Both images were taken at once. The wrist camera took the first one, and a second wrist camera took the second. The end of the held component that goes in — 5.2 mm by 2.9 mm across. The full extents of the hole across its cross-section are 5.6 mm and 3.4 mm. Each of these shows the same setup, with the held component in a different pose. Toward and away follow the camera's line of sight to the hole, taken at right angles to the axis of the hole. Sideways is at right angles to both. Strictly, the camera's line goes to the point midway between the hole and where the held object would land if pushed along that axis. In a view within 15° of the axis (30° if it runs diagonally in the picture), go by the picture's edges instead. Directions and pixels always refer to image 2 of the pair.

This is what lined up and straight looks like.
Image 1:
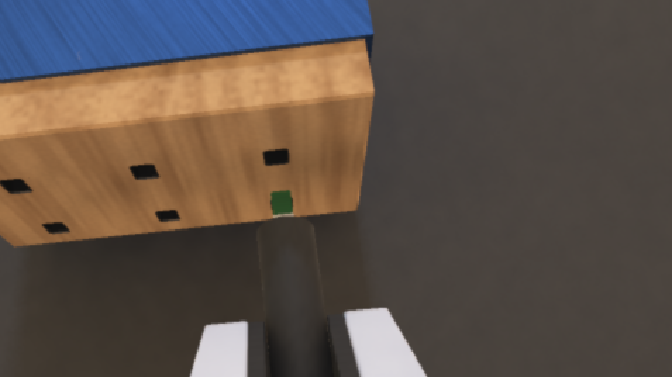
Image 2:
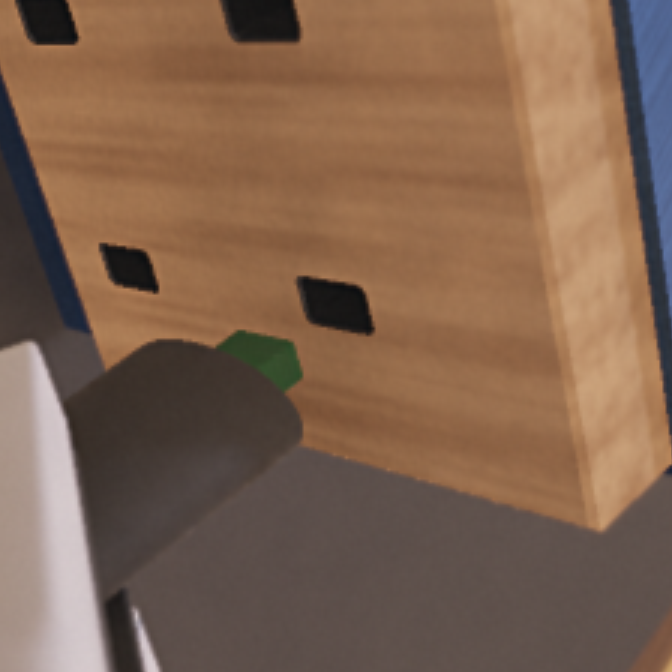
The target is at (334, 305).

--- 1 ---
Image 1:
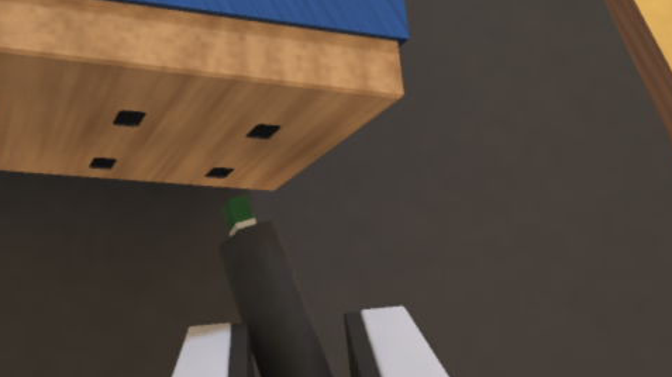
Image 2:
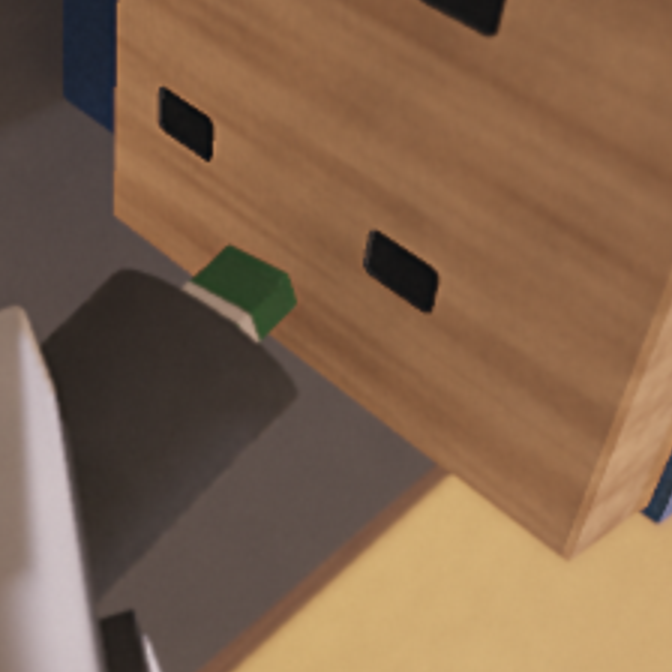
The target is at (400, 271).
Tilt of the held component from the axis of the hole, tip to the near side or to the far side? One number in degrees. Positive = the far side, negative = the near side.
-10.6

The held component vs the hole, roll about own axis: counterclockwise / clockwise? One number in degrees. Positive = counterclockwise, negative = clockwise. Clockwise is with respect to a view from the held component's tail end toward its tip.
7.3

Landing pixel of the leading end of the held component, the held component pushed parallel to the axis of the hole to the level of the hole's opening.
(386, 203)

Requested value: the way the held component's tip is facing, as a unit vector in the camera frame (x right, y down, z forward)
[0.70, -0.69, 0.19]

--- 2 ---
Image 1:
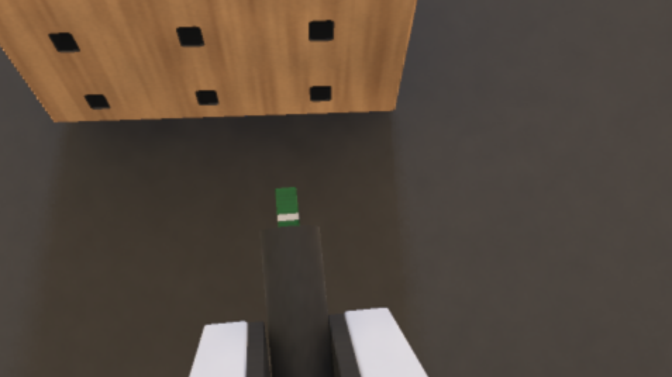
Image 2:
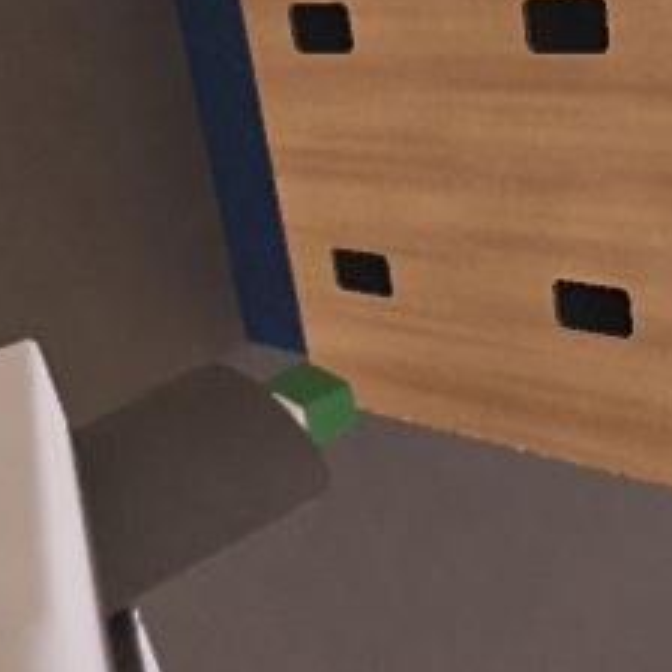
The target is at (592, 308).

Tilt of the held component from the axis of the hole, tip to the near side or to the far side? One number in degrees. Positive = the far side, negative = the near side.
-13.3

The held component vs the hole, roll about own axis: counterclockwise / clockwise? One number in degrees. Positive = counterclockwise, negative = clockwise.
0.0

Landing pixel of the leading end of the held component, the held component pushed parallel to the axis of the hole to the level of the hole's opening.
(579, 229)

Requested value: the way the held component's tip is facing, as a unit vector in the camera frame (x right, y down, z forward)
[0.87, -0.44, 0.21]

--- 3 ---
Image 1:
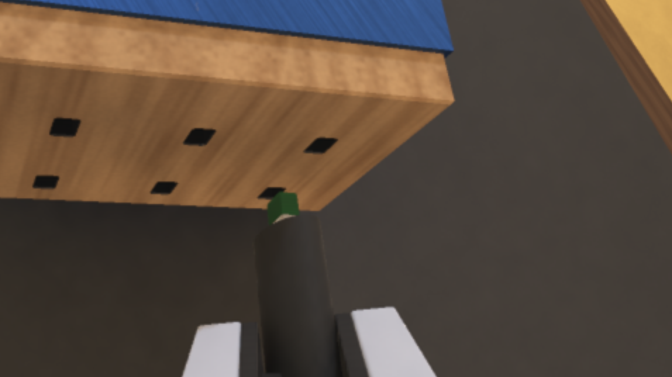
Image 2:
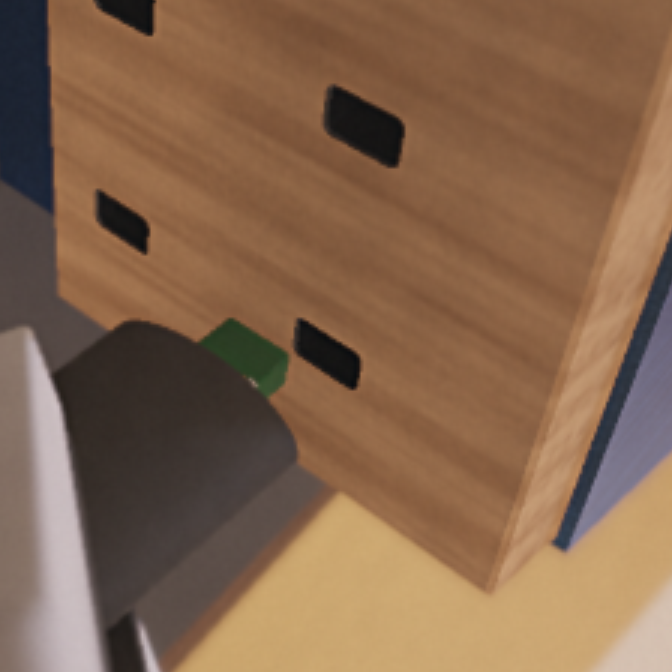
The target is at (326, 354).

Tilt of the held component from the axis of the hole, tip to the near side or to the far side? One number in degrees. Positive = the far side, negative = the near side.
2.2

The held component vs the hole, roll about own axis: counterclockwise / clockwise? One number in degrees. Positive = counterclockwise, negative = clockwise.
-1.6

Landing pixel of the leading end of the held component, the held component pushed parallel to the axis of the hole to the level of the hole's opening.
(355, 276)

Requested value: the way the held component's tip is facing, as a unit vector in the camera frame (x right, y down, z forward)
[0.71, -0.54, 0.44]

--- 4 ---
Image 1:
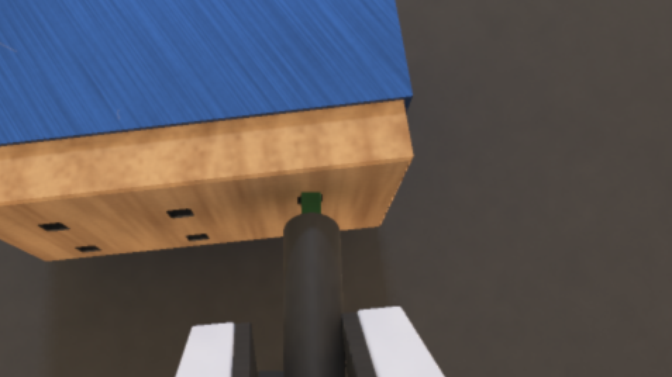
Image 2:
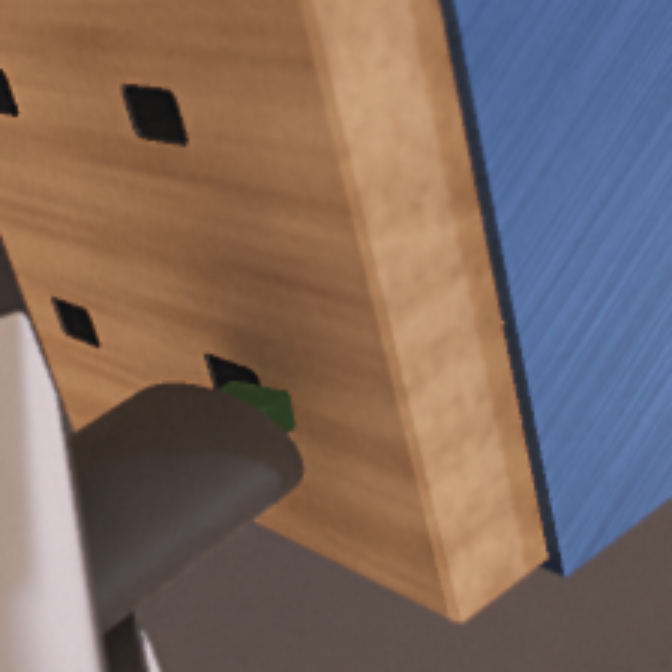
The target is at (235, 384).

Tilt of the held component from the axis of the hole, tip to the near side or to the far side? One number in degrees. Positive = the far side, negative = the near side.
13.1

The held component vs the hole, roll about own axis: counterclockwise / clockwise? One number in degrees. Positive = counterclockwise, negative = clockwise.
0.0

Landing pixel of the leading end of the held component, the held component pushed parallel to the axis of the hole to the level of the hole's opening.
(272, 398)

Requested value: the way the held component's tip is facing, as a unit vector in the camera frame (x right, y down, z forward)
[0.73, -0.46, 0.51]
